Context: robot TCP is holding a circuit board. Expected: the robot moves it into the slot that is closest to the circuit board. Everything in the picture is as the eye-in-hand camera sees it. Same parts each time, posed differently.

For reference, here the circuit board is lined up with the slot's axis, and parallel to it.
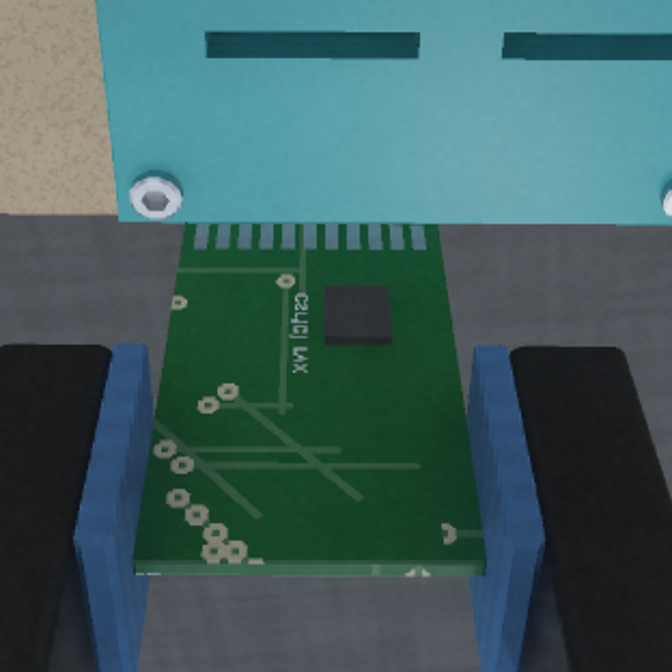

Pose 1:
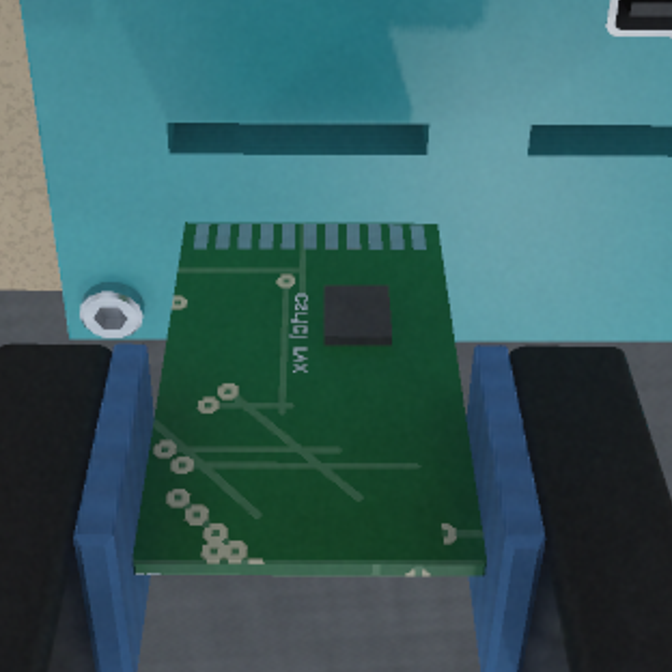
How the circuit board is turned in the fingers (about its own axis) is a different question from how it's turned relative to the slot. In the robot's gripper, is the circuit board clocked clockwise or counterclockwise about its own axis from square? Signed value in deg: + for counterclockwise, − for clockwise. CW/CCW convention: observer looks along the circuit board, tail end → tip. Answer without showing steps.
0
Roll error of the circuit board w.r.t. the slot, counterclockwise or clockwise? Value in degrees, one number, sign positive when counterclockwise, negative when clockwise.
0
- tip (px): (311,228)
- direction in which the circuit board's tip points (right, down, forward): [0.00, -0.52, 0.85]
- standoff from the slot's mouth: 9.0 mm

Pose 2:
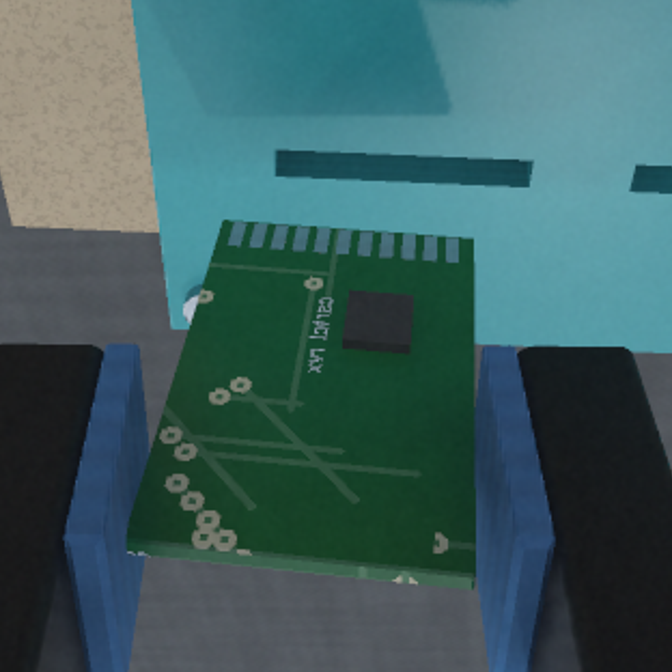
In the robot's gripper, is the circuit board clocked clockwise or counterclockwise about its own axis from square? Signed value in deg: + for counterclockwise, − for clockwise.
0
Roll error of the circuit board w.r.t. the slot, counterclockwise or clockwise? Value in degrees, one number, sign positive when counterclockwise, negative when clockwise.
1
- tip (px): (347,234)
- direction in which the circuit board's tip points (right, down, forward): [0.12, -0.50, 0.86]
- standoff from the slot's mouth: 9.4 mm
